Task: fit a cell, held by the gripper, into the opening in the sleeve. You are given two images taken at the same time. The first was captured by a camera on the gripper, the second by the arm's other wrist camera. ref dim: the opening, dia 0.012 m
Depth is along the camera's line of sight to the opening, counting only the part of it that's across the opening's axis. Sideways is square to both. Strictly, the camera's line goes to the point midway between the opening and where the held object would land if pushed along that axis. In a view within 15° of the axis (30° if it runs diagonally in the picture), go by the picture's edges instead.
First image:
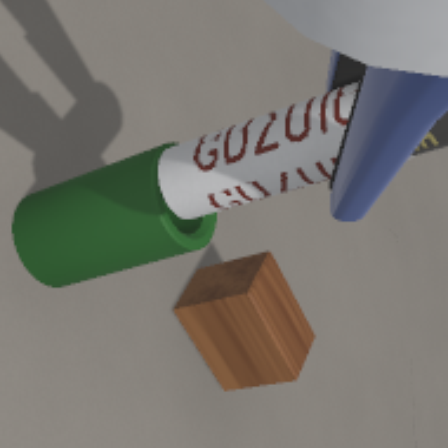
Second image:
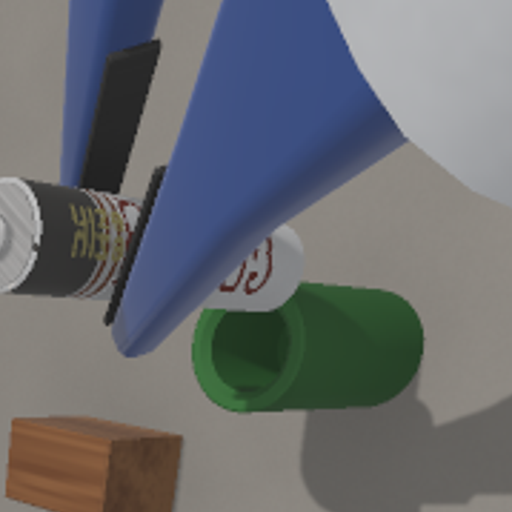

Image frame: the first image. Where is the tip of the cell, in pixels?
[178, 184]
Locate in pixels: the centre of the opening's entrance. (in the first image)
[187, 196]
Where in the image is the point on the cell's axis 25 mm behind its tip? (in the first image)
[330, 136]
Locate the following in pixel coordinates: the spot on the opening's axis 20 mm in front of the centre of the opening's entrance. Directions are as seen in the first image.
[293, 161]
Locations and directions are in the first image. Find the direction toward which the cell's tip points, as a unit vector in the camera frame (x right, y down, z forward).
[-0.82, 0.08, 0.57]
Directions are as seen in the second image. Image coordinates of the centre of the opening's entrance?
[243, 346]
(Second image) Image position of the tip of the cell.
[267, 267]
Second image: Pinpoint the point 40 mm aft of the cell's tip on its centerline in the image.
[30, 239]
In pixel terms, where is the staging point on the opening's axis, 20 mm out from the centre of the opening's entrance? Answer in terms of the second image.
[147, 343]
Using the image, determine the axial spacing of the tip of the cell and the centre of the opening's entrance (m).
0.0067 m
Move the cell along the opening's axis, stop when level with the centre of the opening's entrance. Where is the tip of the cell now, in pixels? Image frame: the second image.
[298, 271]
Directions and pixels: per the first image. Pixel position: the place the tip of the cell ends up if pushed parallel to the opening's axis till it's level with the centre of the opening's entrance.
[143, 196]
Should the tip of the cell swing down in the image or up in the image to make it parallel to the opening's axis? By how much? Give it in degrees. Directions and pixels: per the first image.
down, 1°
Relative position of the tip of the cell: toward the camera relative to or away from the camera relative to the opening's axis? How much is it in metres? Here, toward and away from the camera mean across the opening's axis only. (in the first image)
toward, 0.0115 m
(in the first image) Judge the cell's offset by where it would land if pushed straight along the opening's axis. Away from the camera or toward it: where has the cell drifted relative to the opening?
Toward it
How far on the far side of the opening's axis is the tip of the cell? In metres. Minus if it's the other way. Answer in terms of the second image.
-0.0064
